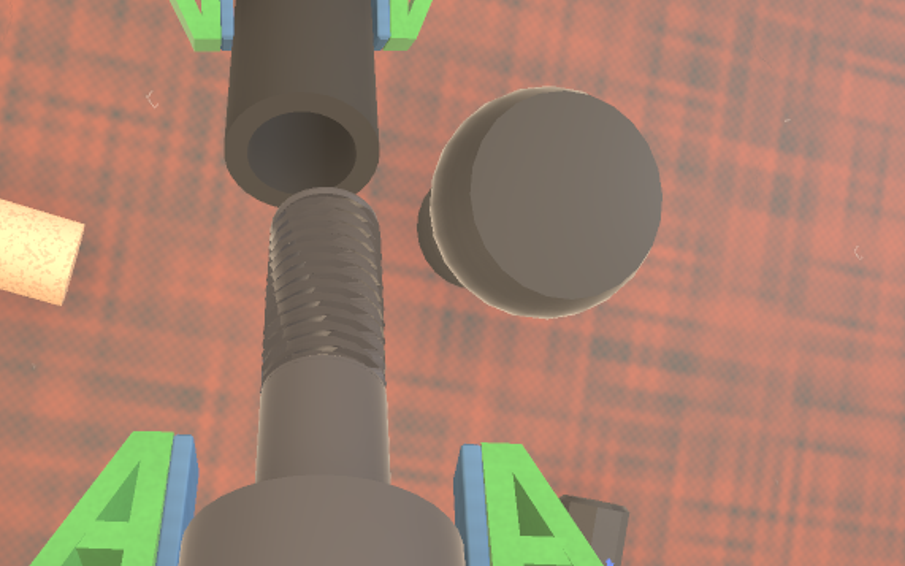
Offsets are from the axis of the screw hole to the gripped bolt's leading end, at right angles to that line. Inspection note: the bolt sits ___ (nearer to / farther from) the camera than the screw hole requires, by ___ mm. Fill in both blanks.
Nearer to, 4.4 mm

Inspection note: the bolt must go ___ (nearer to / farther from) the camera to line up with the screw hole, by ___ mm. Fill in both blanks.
Farther from, 4.4 mm

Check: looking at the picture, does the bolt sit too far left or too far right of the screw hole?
Too far right

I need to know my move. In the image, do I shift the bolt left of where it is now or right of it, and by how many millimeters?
Left of it, 3.5 mm

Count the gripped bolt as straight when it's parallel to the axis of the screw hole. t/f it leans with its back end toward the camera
true

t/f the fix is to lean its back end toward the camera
false

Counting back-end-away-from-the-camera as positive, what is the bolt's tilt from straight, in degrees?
-5 degrees
